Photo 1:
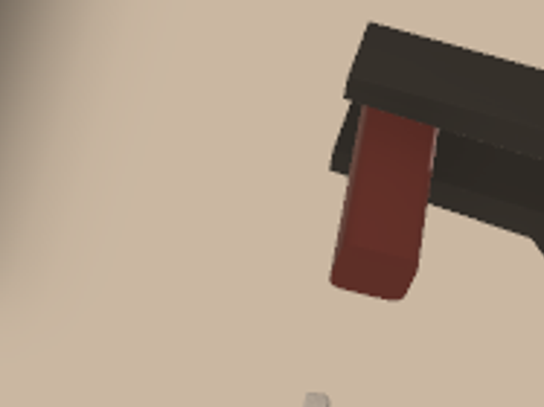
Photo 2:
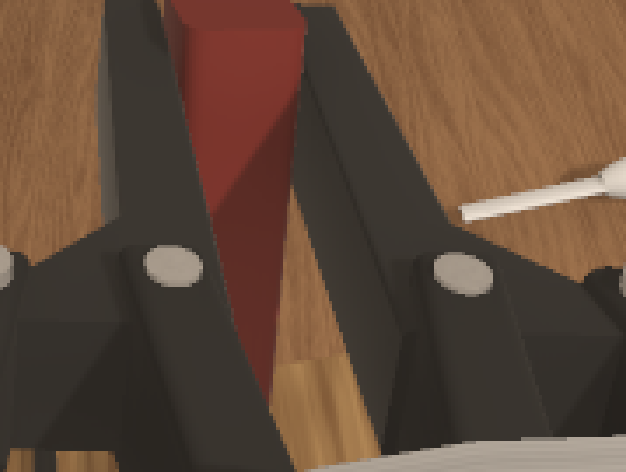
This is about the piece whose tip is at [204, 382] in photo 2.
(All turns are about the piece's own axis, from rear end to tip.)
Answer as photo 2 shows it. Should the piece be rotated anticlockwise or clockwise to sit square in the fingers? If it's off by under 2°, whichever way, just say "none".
Clockwise
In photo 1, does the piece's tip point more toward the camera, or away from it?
Toward
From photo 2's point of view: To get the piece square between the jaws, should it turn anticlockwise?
No
